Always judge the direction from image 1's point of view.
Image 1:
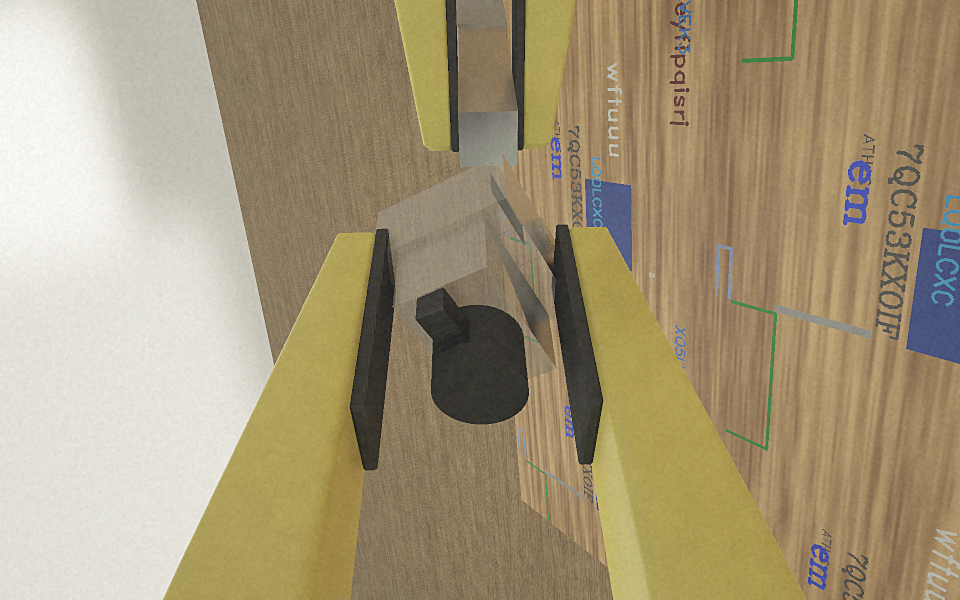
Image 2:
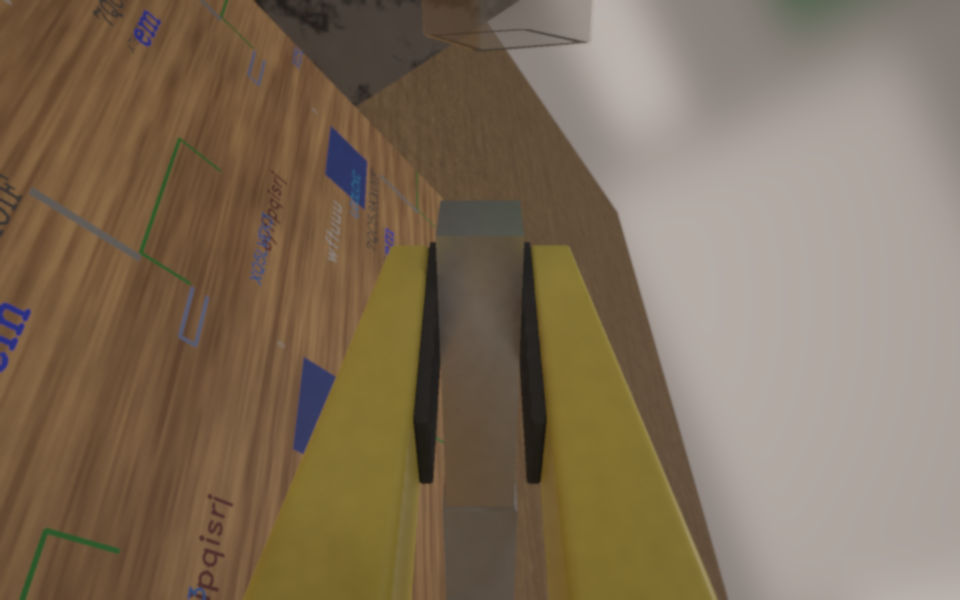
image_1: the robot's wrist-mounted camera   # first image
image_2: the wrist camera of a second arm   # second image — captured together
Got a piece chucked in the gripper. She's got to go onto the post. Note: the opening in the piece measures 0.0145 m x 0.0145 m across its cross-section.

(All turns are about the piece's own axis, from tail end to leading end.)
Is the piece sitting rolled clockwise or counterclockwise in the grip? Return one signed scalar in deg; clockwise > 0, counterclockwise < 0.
-27
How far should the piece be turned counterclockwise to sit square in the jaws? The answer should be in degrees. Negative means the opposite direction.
-27
